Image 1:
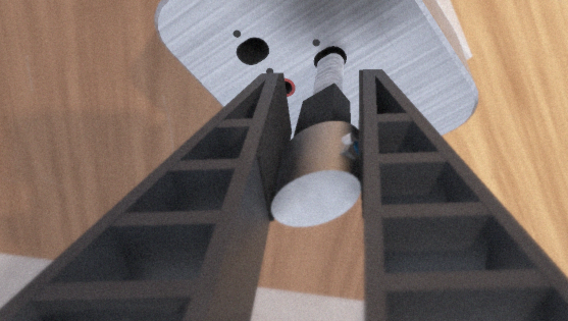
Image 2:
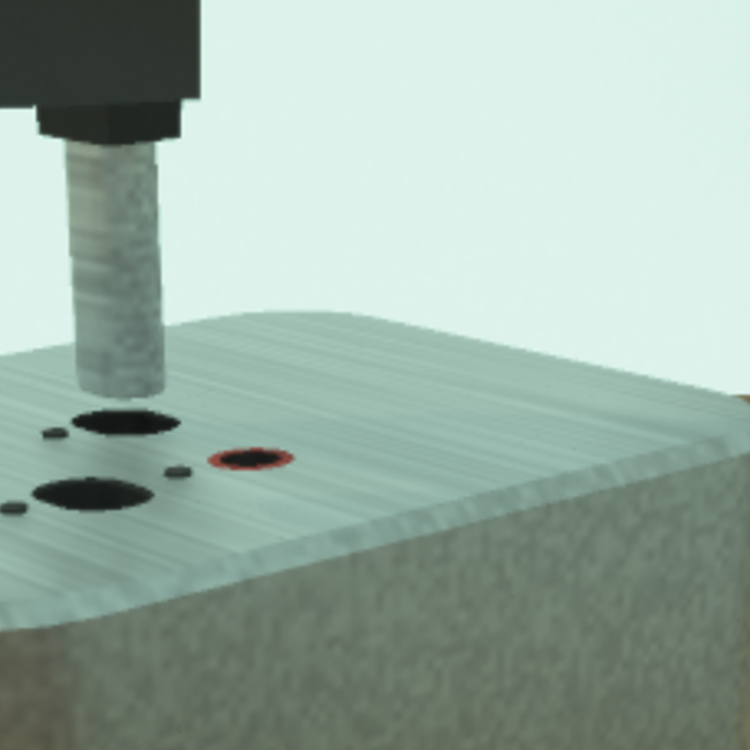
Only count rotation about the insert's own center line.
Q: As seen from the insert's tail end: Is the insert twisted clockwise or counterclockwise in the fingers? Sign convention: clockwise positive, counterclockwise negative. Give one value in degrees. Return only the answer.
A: -31
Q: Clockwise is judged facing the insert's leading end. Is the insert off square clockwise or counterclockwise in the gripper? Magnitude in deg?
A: 31 deg clockwise
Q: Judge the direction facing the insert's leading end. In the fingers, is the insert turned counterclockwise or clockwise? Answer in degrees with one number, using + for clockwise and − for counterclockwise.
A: 31
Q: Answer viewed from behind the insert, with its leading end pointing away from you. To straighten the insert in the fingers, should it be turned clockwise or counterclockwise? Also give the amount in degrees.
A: 31 deg clockwise
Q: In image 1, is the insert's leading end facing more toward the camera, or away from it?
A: Away
